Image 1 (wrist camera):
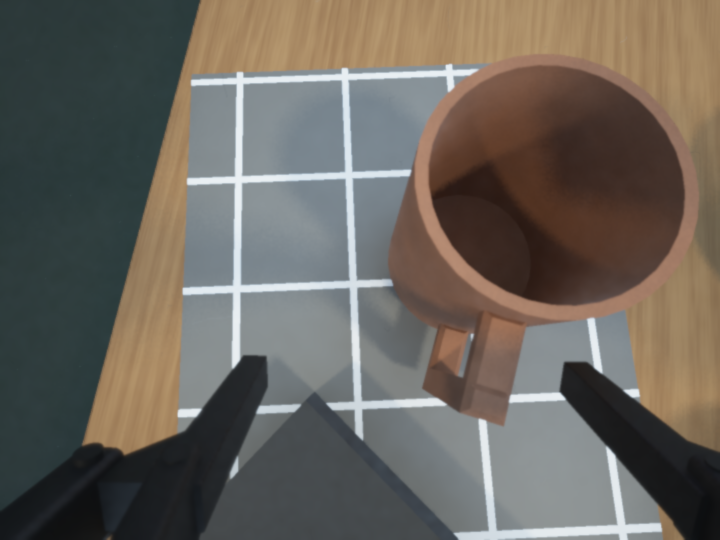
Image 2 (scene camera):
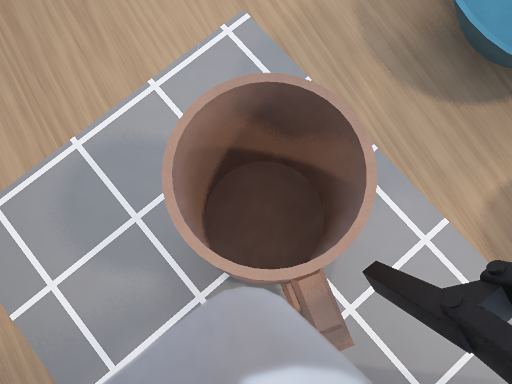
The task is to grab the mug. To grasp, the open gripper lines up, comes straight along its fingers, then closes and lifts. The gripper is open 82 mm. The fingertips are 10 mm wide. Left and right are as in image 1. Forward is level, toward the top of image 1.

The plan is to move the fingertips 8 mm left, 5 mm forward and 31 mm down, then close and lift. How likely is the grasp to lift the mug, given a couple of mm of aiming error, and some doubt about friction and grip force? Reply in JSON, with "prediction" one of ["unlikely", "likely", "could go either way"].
{"prediction": "likely"}

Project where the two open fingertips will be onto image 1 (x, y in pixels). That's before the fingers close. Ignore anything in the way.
[264, 351] and [494, 355]

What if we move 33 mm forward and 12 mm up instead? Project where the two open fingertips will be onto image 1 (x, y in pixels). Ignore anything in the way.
[262, 247] and [572, 253]

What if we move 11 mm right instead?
[307, 371] and [601, 377]

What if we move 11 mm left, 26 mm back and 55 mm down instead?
[268, 432] and [474, 436]

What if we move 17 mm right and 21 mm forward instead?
[329, 295] and [613, 301]

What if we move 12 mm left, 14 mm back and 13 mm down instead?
[234, 414] and [503, 420]

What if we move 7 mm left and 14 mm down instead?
[254, 369] and [515, 374]
